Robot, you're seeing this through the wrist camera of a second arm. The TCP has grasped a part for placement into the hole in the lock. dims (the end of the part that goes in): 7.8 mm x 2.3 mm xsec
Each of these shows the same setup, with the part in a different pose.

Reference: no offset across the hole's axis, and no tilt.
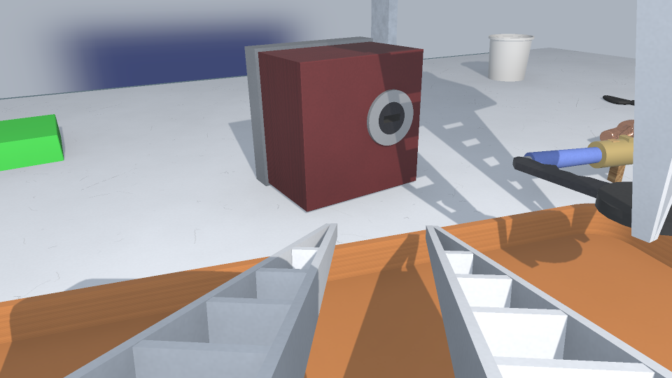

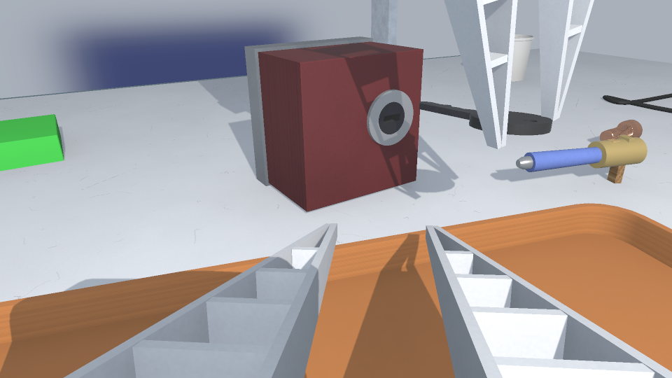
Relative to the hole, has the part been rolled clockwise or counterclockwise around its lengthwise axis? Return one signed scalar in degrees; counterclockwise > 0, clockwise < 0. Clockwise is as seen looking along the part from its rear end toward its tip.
-5
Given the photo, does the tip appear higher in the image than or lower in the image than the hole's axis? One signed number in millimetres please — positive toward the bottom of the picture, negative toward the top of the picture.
-9
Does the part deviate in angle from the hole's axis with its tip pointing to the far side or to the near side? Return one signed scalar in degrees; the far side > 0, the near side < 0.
+1
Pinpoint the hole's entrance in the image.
[391, 118]
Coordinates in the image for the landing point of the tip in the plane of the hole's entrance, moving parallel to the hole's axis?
[392, 96]

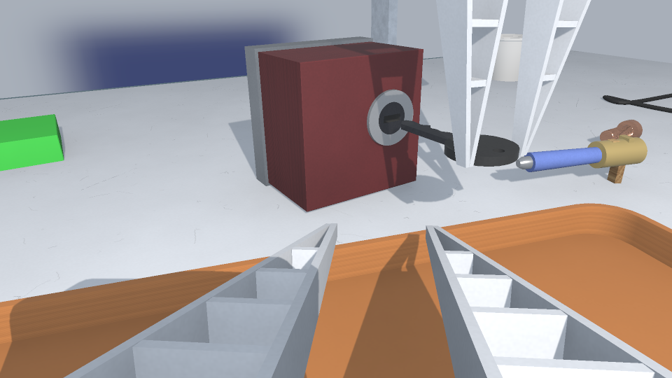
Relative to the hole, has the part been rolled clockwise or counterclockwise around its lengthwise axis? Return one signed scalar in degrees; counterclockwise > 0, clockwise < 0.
0
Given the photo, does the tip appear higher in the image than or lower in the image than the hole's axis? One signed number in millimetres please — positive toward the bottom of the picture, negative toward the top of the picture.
0
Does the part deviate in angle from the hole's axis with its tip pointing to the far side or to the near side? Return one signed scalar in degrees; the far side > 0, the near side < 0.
0
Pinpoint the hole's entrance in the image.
[391, 118]
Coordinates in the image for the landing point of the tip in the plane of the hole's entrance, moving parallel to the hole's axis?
[391, 119]
